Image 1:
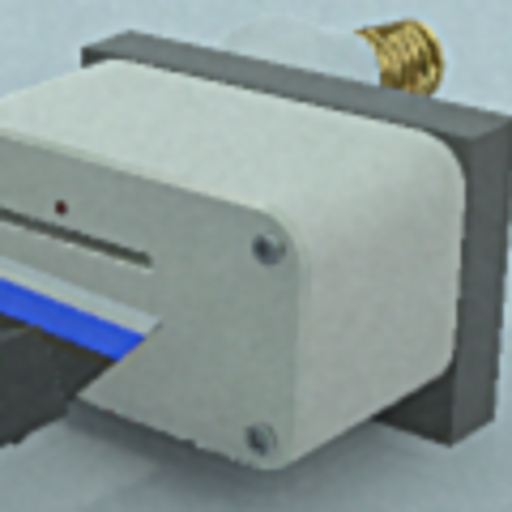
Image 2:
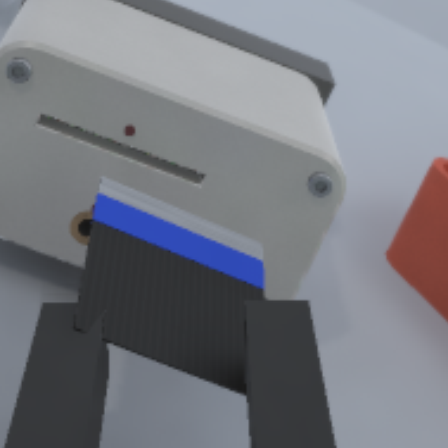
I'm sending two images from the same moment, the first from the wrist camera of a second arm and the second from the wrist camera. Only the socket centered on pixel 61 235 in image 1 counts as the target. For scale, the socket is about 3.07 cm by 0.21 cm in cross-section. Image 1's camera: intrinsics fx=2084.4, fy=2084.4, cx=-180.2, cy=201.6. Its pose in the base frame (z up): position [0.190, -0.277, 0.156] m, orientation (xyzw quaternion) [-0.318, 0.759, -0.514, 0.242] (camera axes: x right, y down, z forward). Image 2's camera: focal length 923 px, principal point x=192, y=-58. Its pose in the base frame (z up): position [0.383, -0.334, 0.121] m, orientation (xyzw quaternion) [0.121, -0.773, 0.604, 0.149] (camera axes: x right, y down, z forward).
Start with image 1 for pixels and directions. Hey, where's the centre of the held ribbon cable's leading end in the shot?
x=70, y=285
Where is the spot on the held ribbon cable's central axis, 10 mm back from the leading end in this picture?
x=23, y=322
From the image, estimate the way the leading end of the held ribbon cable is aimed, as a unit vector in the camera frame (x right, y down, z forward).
[0.68, -0.45, 0.59]
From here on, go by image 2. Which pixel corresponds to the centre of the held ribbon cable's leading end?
x=182, y=211
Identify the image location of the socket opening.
x=121, y=150
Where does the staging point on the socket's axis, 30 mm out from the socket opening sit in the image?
x=104, y=246
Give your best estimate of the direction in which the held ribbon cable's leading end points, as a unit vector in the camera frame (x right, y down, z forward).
[0.03, -0.42, 0.91]
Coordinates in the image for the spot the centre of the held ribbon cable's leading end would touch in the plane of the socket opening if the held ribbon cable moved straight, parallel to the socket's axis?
x=183, y=175
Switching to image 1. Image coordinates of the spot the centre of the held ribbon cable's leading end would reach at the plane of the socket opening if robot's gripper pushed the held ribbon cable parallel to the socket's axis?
x=128, y=259
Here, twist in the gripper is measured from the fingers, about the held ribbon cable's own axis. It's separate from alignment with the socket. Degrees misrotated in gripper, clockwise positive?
+28°
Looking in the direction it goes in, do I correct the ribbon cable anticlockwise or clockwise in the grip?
anticlockwise
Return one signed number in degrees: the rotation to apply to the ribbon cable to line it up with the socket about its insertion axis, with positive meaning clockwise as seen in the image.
-5
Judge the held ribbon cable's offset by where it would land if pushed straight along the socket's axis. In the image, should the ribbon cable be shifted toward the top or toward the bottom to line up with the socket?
Toward the top
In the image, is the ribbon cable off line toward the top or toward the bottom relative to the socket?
Toward the bottom
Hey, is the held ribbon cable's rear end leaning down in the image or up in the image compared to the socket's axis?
Down
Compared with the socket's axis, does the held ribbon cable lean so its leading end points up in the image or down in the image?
Up
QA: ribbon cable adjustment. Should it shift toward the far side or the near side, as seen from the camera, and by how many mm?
Far side, 9.8 mm
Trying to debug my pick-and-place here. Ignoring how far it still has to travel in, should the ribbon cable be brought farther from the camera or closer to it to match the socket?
Farther
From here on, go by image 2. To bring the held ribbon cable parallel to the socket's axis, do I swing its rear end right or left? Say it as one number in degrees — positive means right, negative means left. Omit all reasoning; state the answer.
0
